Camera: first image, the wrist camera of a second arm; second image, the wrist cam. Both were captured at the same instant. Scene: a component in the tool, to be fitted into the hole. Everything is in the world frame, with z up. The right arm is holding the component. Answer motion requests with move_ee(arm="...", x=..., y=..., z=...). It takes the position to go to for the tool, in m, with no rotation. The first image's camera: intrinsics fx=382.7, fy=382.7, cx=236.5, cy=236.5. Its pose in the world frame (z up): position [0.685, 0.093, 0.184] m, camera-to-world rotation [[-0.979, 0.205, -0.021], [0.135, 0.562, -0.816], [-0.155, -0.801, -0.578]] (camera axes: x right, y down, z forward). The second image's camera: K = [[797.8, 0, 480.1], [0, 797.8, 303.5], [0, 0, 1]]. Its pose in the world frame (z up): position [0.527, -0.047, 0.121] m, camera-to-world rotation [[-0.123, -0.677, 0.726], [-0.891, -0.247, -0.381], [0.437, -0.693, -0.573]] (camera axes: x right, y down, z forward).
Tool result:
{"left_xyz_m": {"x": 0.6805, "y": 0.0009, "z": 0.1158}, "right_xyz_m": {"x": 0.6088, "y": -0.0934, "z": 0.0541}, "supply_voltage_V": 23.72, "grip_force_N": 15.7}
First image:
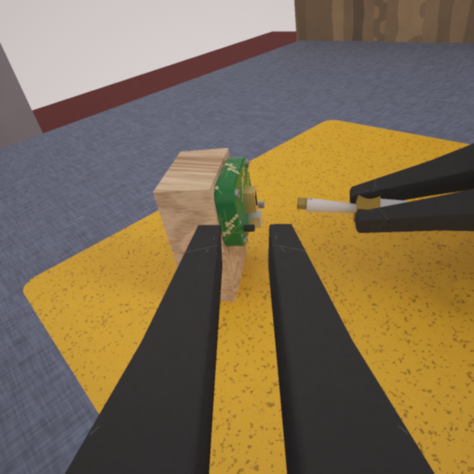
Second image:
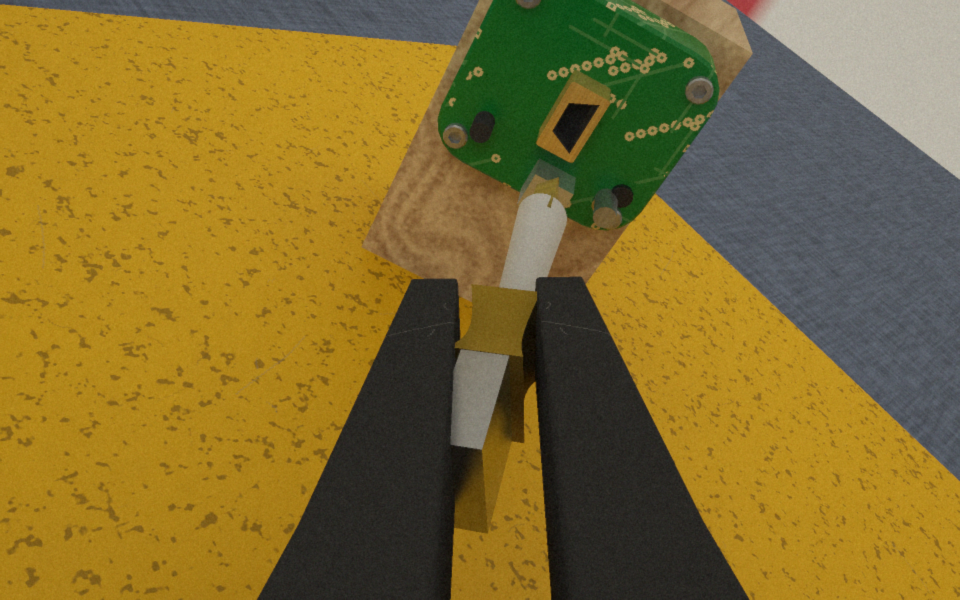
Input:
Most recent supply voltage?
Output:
23.72 V
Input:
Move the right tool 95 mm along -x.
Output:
move_ee(arm="right", x=0.5138, y=-0.0934, z=0.0541)
